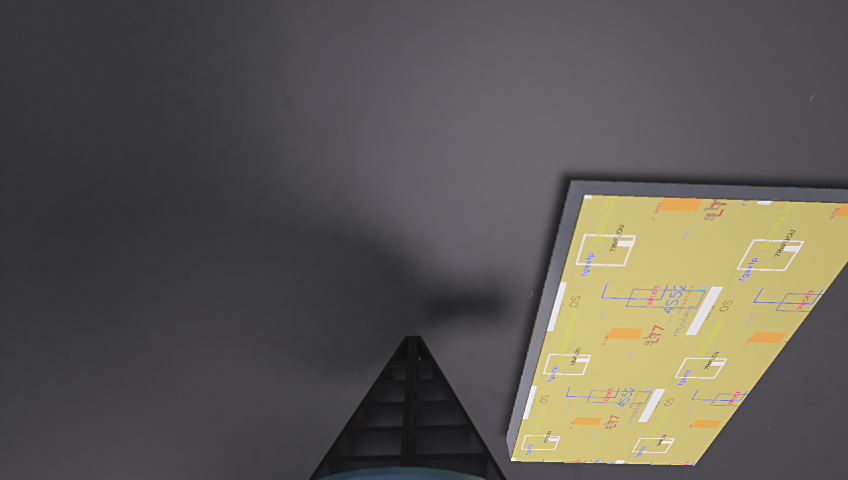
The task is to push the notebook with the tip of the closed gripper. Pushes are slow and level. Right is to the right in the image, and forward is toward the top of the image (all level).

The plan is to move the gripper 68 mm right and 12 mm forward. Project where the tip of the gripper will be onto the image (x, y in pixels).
(602, 321)

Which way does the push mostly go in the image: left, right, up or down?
right

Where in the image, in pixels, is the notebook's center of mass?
(645, 352)

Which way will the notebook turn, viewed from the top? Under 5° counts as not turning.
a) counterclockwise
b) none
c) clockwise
c

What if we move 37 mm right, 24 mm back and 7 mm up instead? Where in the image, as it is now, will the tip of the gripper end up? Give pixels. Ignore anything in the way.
(506, 401)

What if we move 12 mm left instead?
(382, 345)

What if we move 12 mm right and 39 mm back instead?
(442, 409)

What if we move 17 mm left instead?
(370, 345)

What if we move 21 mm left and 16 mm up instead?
(351, 381)

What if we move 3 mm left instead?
(406, 345)
